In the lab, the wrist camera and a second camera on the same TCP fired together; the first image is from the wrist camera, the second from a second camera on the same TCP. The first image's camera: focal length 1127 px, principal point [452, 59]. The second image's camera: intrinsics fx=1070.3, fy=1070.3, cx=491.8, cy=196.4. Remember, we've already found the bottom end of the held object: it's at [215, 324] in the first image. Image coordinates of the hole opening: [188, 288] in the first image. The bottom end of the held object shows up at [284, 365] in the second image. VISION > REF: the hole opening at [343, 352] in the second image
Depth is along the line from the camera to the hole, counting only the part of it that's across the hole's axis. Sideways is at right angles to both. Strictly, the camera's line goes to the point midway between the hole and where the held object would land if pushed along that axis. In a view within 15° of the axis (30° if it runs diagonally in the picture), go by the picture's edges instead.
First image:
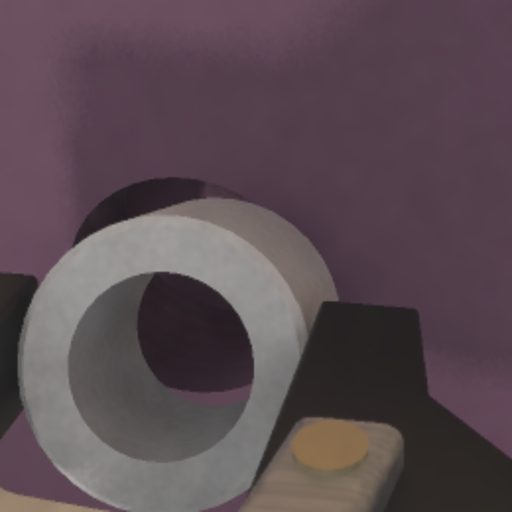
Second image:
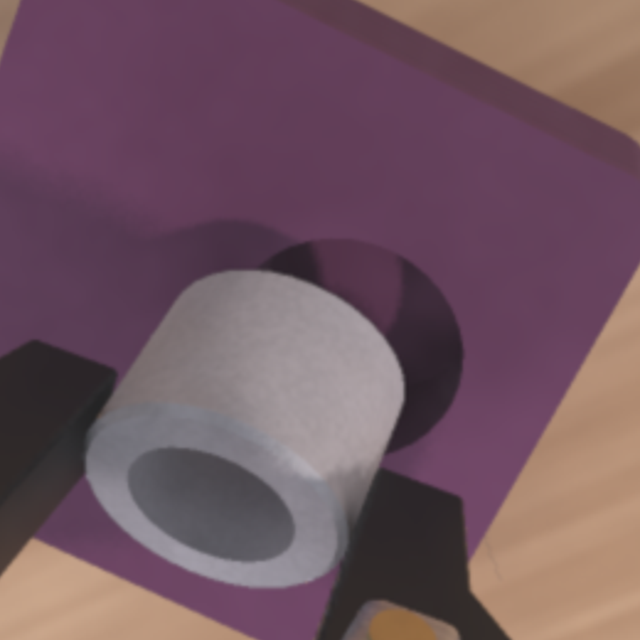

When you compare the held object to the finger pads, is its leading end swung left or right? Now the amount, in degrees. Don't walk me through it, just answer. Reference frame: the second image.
Right, 1.1 degrees
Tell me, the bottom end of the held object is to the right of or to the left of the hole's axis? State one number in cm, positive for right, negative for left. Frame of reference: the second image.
-0.43
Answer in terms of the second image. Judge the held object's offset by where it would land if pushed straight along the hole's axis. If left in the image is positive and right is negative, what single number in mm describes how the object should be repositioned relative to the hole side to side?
-4.3 mm
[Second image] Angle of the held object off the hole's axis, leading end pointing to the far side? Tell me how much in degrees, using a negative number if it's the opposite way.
-21.8
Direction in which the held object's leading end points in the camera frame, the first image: [0.05, 0.04, 1.00]
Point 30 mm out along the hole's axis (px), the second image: [252, 535]
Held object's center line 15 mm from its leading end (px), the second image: [215, 497]
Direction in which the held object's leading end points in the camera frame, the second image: [0.22, -0.60, 0.77]
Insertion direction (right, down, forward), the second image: [0.08, -0.29, 0.95]
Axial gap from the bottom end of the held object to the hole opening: 0.58 cm
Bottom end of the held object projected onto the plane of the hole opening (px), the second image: [300, 338]
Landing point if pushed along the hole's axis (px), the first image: [233, 290]
